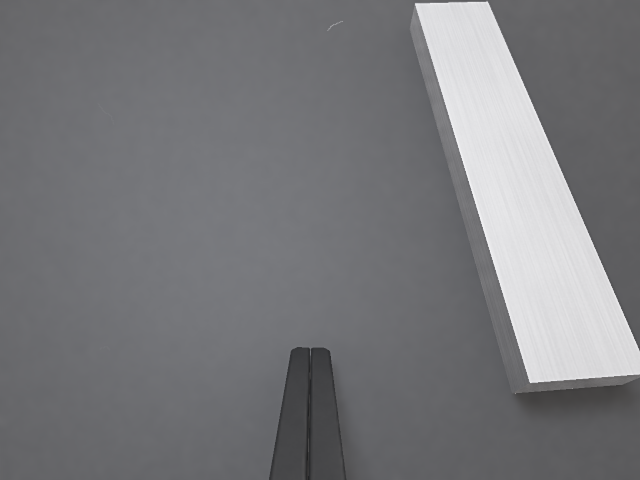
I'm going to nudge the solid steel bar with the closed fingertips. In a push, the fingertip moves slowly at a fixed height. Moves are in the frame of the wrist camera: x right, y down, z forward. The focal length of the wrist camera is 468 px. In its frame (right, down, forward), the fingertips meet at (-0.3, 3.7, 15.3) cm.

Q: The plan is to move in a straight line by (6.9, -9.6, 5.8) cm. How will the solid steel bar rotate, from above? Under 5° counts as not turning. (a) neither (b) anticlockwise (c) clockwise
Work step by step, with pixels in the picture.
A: The push goes from (310, 352) to (466, 109).
In the picture, it goes mostly up.
The center of mass is at (497, 154). Projected to the push's height, it's at (494, 159).
The push's line passes left of the center of mass.
Pushing up, left of the center of mass, turns it clockwise.
Answer: c
